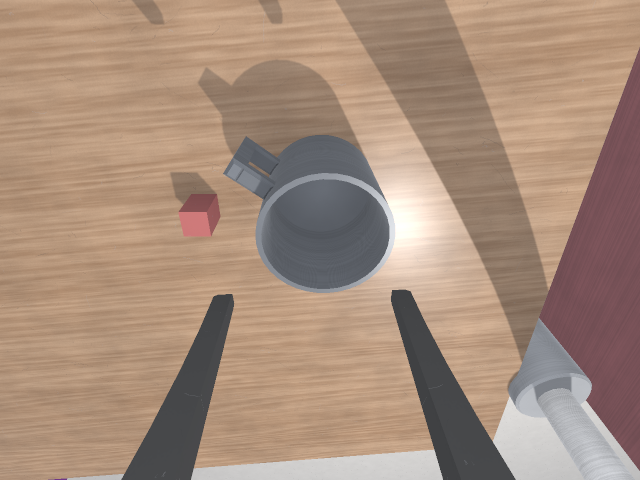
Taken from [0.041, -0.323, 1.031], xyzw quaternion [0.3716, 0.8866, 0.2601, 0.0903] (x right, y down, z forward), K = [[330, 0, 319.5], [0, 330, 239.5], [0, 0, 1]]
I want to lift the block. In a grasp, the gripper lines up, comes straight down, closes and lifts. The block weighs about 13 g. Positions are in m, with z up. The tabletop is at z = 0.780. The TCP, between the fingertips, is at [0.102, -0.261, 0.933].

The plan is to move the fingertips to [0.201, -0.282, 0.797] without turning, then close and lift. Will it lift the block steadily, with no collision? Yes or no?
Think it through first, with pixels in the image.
Open fingertips: [169, 238] and [245, 237]
Their height above the table: 0.017 m
Way in: clear.
Between the pads: nothing. They close 0.007 m to the side of it.
Answer: No

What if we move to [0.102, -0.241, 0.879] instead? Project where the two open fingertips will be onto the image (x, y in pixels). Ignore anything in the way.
[280, 250] and [392, 248]

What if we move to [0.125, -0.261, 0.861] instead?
[232, 238] and [335, 236]

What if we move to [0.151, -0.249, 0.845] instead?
[227, 259] and [318, 257]

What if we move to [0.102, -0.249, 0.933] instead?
[256, 315] and [410, 311]
